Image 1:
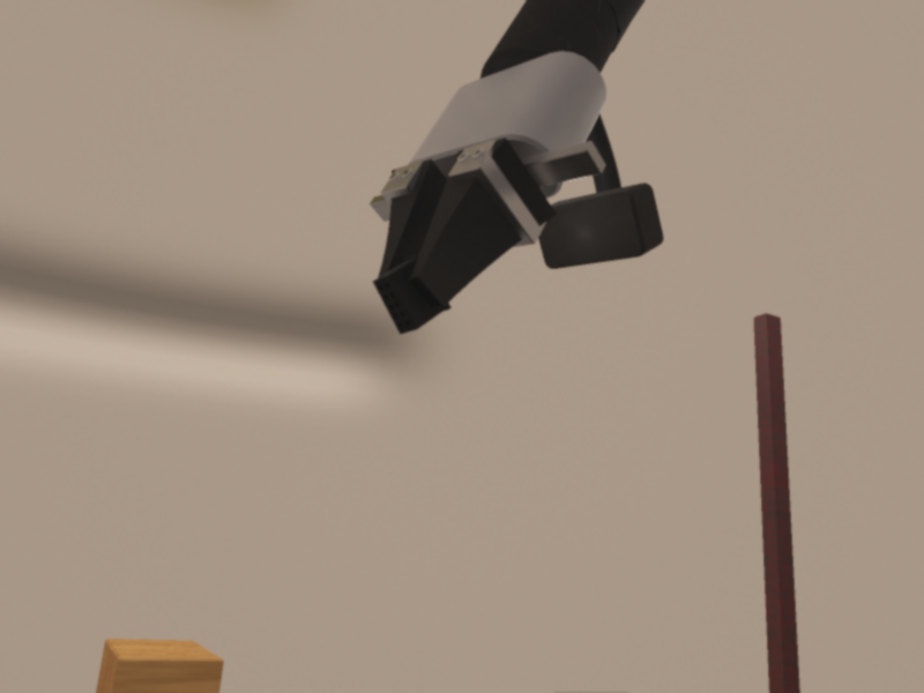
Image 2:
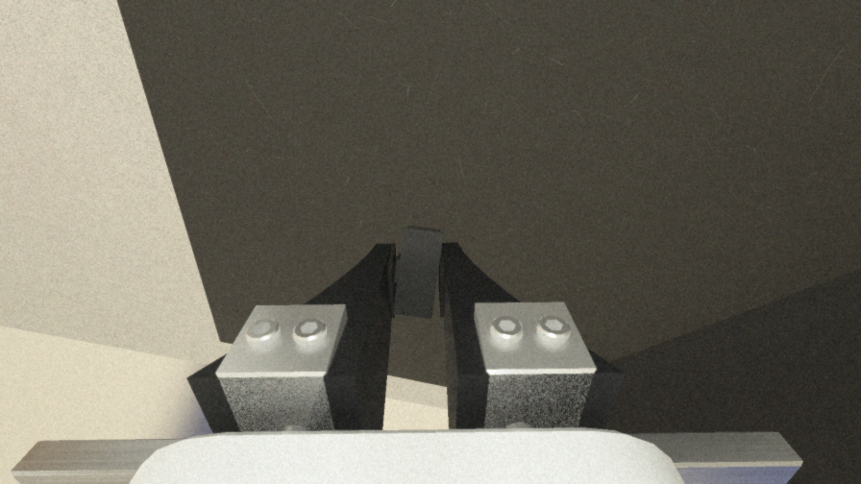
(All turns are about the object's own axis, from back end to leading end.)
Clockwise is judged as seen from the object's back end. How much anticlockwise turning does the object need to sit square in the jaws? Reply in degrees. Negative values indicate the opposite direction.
8.3
